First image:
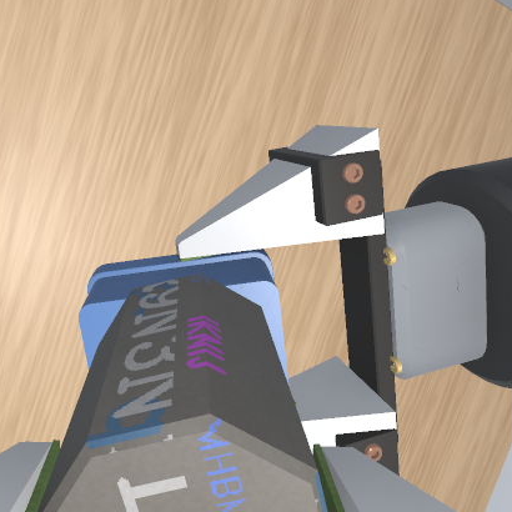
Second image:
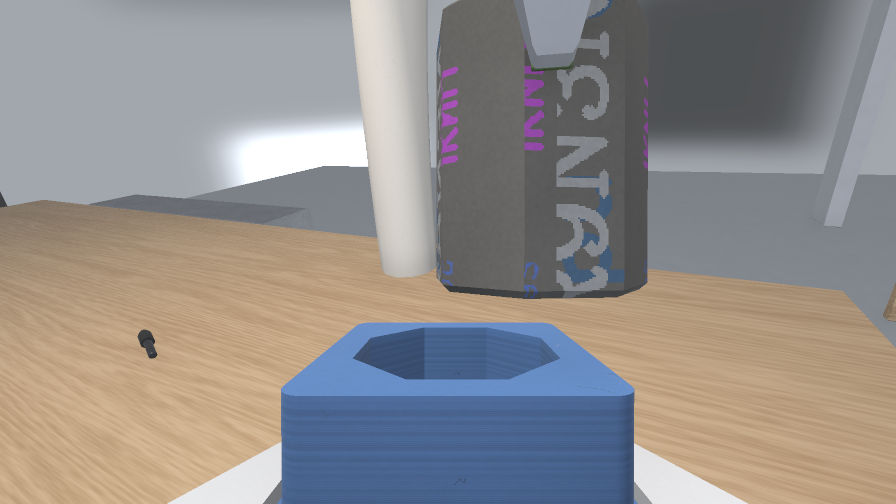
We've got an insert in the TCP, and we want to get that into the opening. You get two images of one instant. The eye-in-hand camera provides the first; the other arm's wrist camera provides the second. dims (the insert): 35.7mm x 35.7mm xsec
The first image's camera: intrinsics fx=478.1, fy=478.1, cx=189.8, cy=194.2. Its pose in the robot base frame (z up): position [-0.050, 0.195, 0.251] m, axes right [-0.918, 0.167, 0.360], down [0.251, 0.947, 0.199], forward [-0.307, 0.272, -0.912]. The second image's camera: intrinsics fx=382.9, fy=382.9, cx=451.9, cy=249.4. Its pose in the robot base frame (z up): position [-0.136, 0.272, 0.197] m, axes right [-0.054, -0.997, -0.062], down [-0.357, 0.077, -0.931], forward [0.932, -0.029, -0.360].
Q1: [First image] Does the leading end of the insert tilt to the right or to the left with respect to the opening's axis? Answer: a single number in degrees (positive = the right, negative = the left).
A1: 0
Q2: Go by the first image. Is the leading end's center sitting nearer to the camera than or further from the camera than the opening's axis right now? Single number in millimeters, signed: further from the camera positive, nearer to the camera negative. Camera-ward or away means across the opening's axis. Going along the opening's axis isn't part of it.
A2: -15
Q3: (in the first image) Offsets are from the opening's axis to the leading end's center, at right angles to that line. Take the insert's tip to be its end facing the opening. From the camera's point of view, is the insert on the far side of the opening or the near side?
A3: The near side
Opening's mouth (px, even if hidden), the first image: (190, 383)
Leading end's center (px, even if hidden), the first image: (187, 354)
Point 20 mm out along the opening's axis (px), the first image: (190, 440)
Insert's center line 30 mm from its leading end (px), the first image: (187, 456)
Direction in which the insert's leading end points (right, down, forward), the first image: [0.00, -0.20, 0.98]
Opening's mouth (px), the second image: (456, 347)
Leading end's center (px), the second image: (534, 286)
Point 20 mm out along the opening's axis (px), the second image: (456, 242)
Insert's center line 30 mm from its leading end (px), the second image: (534, 126)
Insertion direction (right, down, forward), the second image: [0.00, 1.00, 0.01]
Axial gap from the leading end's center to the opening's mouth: 12 mm
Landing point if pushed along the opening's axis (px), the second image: (533, 349)
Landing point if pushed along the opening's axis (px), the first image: (187, 328)
